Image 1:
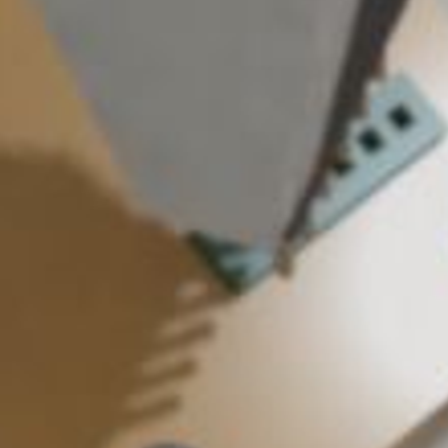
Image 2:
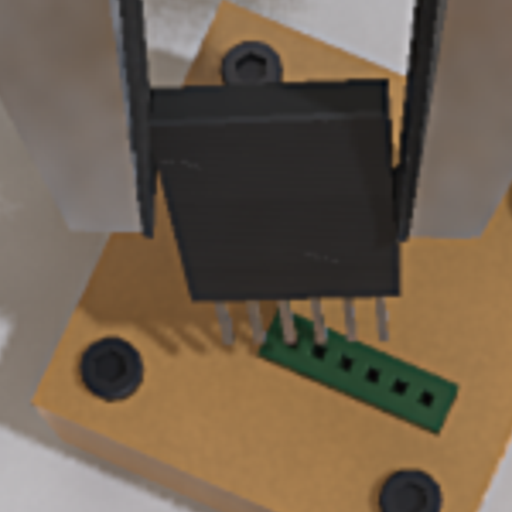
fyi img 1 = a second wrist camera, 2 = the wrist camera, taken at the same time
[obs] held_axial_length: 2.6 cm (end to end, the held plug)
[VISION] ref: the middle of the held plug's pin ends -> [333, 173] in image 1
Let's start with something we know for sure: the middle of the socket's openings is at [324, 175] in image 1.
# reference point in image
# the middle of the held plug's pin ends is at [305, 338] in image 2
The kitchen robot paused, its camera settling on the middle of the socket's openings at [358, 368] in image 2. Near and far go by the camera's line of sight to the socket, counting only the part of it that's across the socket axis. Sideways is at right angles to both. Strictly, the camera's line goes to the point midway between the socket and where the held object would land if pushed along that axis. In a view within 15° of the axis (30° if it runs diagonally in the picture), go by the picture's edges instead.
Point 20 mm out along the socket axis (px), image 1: [444, 0]
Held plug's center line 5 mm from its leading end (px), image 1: [327, 122]
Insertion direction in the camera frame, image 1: [-0.31, 0.22, 0.92]
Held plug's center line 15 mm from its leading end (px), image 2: [285, 211]
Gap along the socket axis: 7.7 mm
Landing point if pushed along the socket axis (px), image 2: [309, 365]
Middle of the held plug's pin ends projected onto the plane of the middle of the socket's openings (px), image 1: [292, 232]
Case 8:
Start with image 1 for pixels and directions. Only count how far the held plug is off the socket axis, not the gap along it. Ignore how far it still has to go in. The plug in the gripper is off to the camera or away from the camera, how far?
To the camera, 4.2 mm.
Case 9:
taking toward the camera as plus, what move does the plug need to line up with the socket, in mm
-4.2 mm
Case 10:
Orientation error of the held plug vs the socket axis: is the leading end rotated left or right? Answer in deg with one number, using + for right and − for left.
19.9
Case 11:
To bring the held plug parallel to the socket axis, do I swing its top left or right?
Right
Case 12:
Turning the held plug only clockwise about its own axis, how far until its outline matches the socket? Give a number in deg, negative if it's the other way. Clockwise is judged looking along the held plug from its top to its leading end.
23.4
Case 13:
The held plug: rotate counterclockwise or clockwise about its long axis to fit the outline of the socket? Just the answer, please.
Clockwise
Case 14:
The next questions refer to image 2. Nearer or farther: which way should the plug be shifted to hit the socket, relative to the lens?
Nearer
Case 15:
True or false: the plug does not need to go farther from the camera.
True
